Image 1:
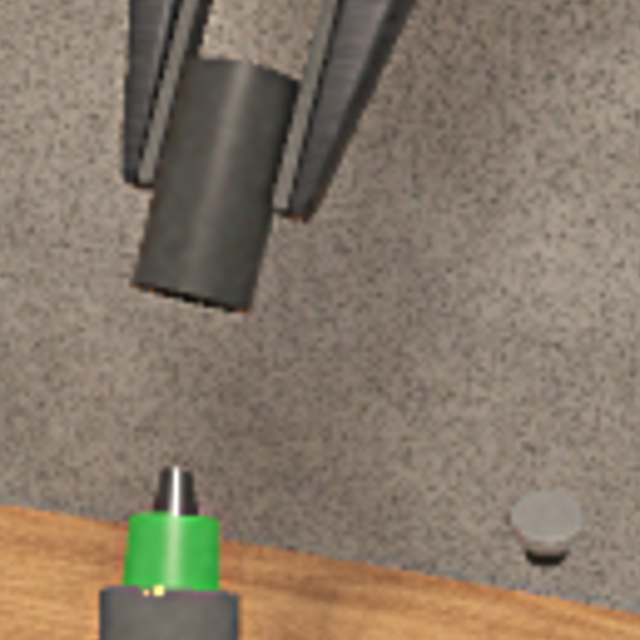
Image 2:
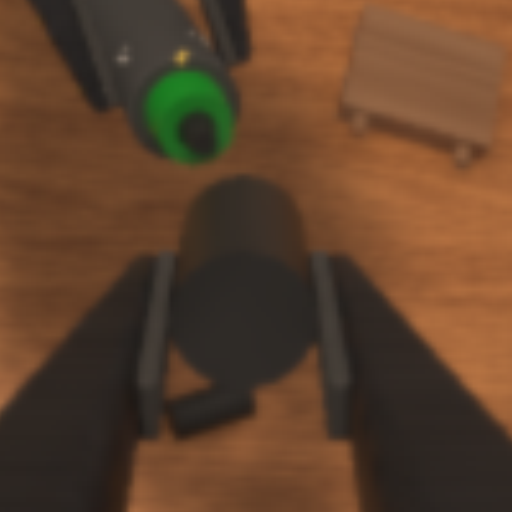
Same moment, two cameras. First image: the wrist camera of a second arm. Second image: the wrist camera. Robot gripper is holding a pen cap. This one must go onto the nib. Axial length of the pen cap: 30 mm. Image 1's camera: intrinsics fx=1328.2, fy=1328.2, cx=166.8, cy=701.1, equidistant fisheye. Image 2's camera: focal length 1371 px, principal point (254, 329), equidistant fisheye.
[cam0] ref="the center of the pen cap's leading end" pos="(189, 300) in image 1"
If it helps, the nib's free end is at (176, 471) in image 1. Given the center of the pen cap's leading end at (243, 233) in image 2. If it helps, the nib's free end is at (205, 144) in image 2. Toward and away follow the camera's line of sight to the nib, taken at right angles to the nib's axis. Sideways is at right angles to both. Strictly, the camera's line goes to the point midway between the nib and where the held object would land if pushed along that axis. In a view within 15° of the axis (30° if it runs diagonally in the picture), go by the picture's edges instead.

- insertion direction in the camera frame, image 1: [-0.05, 1.00, 0.06]
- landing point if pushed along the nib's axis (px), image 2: (207, 167)
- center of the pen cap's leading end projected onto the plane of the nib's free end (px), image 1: (181, 474)
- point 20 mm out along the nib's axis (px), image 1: (184, 310)
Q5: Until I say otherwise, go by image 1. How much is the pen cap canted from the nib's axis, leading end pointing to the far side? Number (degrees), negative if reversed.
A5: 11
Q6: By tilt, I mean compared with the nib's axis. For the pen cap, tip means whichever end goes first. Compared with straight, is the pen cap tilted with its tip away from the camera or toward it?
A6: It's tilted with its tip away from the camera.
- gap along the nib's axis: 22 mm
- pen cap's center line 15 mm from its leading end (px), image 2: (243, 274)
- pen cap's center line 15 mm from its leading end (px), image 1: (217, 186)
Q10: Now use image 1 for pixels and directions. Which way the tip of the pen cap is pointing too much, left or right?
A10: It points too much to the left.
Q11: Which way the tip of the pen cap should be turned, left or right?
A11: It should be turned to the right.
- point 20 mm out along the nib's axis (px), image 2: (237, 202)
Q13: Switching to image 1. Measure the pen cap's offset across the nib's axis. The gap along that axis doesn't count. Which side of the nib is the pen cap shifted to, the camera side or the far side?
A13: The far side, 3 mm.
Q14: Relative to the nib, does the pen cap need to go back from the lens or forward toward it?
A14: Forward toward the lens, 3 mm.
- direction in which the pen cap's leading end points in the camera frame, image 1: [-0.23, 0.94, 0.24]
